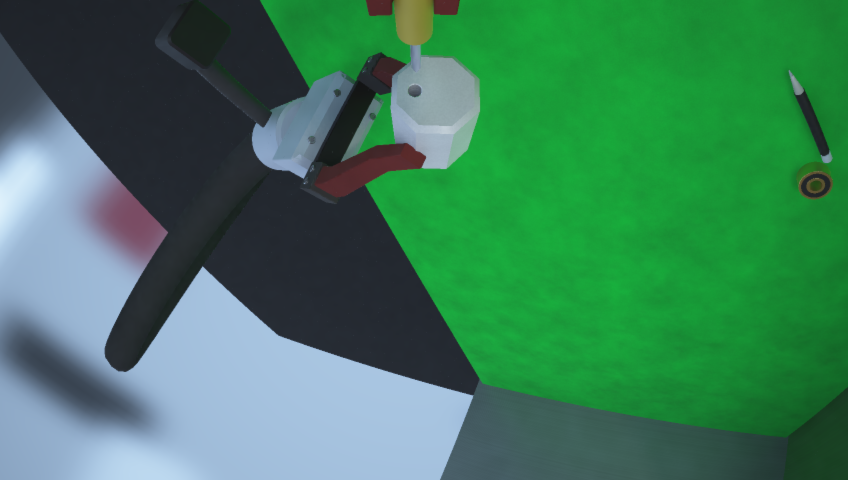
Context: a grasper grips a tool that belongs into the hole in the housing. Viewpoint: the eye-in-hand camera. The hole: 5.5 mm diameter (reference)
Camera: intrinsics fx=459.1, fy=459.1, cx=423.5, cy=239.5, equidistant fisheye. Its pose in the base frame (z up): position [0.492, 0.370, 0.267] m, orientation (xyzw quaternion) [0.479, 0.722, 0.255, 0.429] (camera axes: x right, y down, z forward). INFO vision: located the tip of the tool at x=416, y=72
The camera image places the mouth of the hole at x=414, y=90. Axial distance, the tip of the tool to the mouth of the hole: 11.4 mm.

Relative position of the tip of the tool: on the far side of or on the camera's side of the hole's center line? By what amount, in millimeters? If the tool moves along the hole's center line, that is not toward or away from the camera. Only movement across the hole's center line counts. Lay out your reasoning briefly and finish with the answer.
Tip at x=416, y=72, hole at x=414, y=90
Gap along the axis ≈ 11.4 mm
Pushed straight in, it lands at x=416, y=85
Its miss has a component of 4.7 px away from the camera
Scale that way ≈ 2.2 px/mm
Offset = 4.7 / 2.2 = 2.1 mm
Answer: 2.1 mm to the far side
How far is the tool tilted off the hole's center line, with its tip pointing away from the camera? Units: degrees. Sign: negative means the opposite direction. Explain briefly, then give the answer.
If it were straight, the tool would be seen about 29° from end-on
It's seen about 25° from end-on
Its back end leans 29 - 25 = 4° towards the camera, so its tip points away from the camera
Answer: 4
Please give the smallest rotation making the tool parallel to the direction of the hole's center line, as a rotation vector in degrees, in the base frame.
[0, -4, 1]
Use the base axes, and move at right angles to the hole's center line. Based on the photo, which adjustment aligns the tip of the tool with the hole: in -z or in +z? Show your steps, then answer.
Move right ≈ -0.7 mm, along [-0.16, 0.91, -0.39]
Move away from the camera ≈ -2.1 mm, along [-0.35, -0.42, -0.84]
z: -0.7 × -0.39 + -2.1 × -0.84 = 2.0 mm
Answer: +z
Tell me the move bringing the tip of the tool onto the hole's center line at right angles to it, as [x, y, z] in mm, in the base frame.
[0.9, 0.3, 2.0]
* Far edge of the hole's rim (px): x=414, y=84
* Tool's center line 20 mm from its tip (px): x=415, y=47
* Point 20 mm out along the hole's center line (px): x=414, y=65
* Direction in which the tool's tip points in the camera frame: [0.00, 0.07, 1.00]
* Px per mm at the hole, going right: 2.5
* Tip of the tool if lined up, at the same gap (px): x=414, y=77
